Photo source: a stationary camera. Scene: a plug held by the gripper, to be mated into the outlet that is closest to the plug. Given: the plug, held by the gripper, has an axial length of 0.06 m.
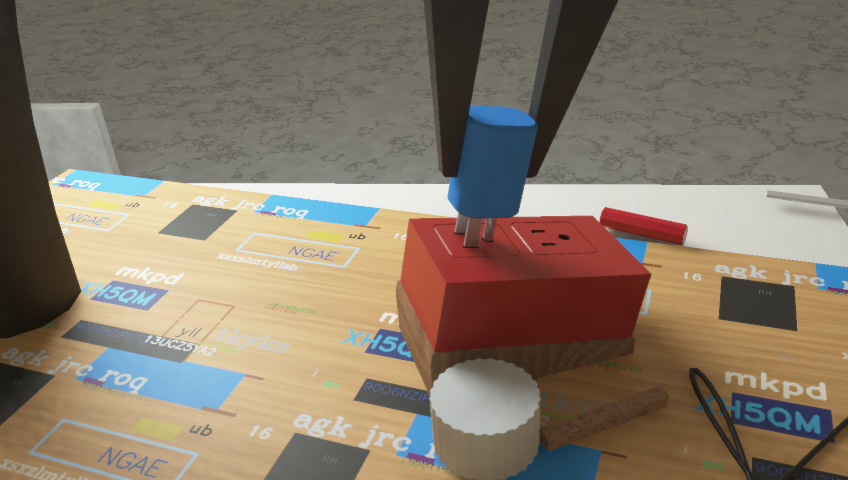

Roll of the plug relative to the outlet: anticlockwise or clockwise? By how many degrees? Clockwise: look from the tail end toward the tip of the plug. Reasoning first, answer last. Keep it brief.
Across its tip, its midline runs from (459, 239) to (492, 239)
Matched to the outlet, that would run from (459, 239) to (492, 239)
So it's rolled about 0°
=> 0°
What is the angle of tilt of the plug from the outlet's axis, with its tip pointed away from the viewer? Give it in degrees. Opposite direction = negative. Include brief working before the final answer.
If it were straight, the plug would be seen about 63° from end-on
It's seen about 63° from end-on
Its tail end leans 63 - 63 = 0°
=> 0
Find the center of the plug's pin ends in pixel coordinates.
(476, 239)
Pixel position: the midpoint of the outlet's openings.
(476, 239)
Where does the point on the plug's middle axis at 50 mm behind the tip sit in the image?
(495, 138)
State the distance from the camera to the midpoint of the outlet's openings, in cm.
35.9 cm
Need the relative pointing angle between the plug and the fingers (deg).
0°
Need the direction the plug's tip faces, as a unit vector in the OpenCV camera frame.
[-0.14, 0.87, 0.47]
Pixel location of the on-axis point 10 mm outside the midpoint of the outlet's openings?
(479, 220)
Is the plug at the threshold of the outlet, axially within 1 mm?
yes
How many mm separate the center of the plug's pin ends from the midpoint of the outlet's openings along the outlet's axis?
0.2 mm
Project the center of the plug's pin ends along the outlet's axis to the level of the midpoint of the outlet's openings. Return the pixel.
(475, 239)
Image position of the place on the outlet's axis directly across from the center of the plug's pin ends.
(476, 239)
